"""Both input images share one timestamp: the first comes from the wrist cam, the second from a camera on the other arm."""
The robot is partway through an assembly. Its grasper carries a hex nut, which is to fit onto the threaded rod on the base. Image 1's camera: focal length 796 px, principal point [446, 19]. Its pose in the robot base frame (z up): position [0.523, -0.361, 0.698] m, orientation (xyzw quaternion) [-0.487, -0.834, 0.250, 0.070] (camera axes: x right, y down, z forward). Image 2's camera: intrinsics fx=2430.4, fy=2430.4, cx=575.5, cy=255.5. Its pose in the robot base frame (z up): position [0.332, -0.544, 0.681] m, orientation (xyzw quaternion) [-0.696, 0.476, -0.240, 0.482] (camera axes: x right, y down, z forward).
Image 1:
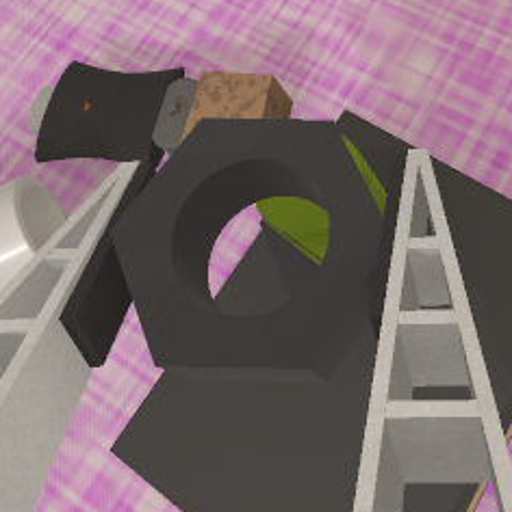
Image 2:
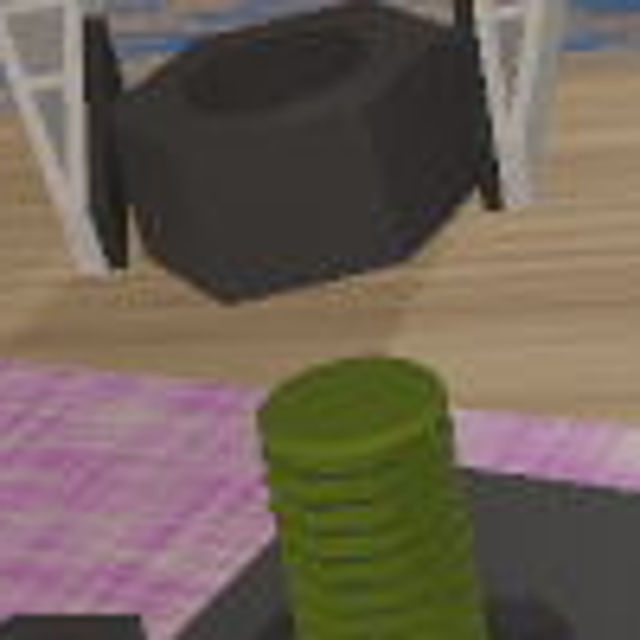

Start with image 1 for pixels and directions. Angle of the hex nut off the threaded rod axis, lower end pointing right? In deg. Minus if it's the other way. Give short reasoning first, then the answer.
Lower end at [277, 263]
10 mm back along its center line: [262, 246]
If it were straight, that would be at [254, 247]
The difference has a component of 7.5 px right
At about 7.06 px/mm, that's 7.5 / 7.06 = 1.1 mm
Its rear end leans asin(1.1 / 10) = 6° that way, so its lower end points left
Answer: -6
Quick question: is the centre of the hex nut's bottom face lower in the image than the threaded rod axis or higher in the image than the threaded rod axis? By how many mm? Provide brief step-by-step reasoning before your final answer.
Lower end at [277, 263], threaded rod at [305, 176]
Gap along the axis ≈ 12.3 mm
Pushed straight on, it lands at [301, 280]
Its miss has a component of 103.9 px down in the image
Scale that way ≈ 6.0 px/mm
Offset = 103.9 / 6.0 = 17.3 mm
Answer: 17.3 mm lower
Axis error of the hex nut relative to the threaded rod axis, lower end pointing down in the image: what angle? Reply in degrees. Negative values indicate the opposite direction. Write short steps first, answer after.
Lower end at [277, 263]
10 mm back along its center line: [262, 246]
If it were straight, that would be at [254, 247]
The difference has a component of 0.5 px up in the image
At about 7.41 px/mm, that's 0.5 / 7.41 = 0.1 mm
Its rear end leans asin(0.1 / 10) = 1° that way, so its lower end points down in the image
Answer: 1
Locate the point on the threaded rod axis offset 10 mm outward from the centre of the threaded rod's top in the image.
[288, 157]
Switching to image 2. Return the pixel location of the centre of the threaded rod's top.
[349, 399]
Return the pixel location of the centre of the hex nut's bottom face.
[320, 219]
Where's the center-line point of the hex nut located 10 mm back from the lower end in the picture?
[293, 133]
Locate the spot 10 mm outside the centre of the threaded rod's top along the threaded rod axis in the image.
[332, 309]
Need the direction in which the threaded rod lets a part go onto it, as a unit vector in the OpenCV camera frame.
[0.12, 0.90, 0.42]
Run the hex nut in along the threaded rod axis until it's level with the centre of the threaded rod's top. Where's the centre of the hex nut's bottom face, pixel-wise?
[339, 324]
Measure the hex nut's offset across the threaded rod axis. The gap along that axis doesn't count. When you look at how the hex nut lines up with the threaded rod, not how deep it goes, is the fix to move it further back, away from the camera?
No
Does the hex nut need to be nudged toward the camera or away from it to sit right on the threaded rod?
Toward it
